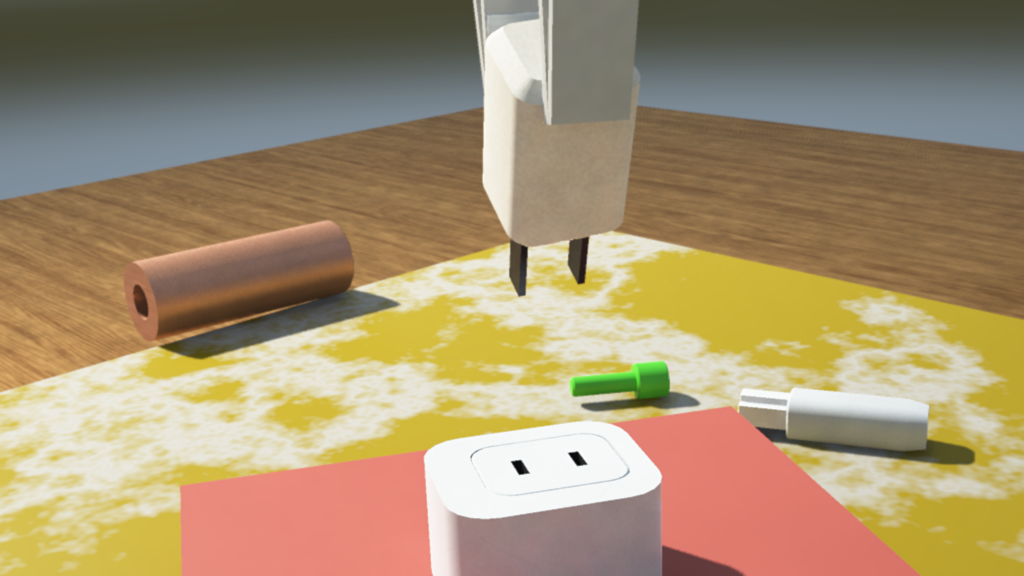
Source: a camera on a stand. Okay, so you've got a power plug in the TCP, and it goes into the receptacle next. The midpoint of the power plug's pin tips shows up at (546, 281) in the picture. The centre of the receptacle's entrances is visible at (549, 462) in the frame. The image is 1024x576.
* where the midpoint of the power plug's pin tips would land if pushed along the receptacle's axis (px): (552, 459)
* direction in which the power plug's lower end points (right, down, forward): [-0.03, 0.72, 0.69]

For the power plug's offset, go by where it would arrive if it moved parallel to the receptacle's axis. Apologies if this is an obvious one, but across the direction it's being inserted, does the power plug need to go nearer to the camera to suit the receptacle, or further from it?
nearer

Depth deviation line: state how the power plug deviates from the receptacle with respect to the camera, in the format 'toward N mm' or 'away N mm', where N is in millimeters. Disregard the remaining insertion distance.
away 1.5 mm
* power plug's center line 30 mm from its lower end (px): (554, 164)

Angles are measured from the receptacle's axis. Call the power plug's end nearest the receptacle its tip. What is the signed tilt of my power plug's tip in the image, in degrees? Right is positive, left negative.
-4.2°

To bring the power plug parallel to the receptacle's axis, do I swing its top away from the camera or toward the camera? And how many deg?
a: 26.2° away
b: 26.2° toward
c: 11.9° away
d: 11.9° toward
a

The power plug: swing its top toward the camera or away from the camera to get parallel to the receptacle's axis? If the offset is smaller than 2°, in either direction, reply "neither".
away

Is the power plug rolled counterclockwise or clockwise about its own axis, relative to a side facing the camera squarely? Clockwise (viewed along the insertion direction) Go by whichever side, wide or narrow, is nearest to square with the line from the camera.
counterclockwise

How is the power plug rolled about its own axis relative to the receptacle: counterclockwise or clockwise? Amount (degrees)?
counterclockwise, 3.4°

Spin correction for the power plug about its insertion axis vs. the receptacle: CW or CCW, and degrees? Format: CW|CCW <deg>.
CW 3.4
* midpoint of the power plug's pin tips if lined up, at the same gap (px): (543, 283)
